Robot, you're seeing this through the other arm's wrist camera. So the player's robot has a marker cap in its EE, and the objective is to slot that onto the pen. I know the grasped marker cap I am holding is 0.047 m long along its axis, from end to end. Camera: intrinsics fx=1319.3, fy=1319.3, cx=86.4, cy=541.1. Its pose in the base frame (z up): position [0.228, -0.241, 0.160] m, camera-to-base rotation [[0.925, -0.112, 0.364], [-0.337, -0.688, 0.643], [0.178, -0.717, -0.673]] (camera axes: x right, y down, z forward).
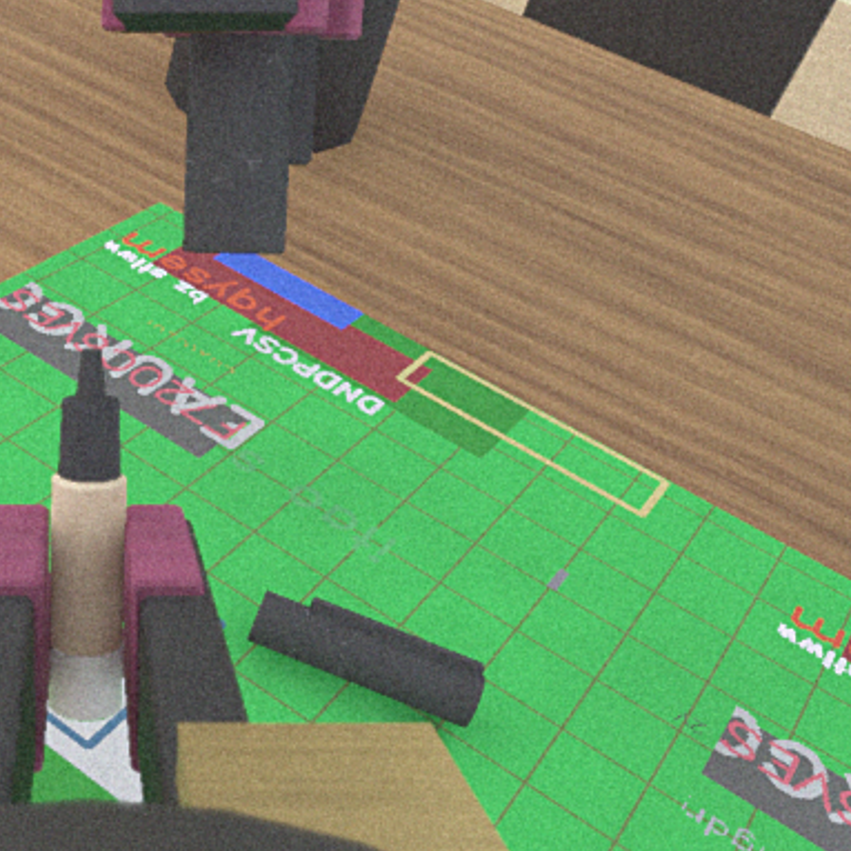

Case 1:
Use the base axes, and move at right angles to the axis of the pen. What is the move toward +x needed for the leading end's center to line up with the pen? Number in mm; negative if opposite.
-12.1
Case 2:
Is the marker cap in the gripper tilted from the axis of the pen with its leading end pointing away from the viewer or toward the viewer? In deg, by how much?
Toward, 5.9 degrees
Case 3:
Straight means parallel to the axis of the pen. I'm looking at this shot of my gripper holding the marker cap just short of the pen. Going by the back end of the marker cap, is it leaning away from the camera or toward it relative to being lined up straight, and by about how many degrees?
Away from the camera, 5.9°
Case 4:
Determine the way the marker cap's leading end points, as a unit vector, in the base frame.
[-0.04, -0.51, -0.86]
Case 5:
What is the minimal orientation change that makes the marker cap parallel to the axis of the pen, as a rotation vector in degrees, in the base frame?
[5, -2, 1]
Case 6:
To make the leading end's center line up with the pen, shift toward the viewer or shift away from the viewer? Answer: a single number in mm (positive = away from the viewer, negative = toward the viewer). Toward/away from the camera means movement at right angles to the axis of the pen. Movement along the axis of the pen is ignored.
4.5
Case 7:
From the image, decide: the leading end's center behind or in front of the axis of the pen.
In front
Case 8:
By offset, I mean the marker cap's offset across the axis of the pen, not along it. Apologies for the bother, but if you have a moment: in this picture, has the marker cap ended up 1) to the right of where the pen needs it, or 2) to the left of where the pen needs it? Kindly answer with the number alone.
1
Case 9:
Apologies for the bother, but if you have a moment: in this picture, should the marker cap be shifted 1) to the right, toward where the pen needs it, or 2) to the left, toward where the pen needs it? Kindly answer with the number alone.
2
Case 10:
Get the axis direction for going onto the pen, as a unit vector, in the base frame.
[0.00, -0.43, -0.90]
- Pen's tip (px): [91, 349]
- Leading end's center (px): [233, 252]
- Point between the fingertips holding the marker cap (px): [237, 35]
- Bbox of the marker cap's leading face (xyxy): [182, 251, 284, 254]
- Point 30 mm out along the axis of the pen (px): [96, 76]
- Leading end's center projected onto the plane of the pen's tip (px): [227, 361]
